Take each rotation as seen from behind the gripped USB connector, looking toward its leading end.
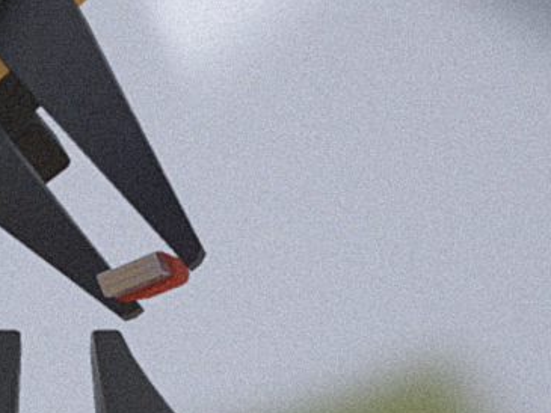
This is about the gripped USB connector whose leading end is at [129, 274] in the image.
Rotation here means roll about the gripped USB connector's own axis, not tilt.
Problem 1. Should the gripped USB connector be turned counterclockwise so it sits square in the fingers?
No
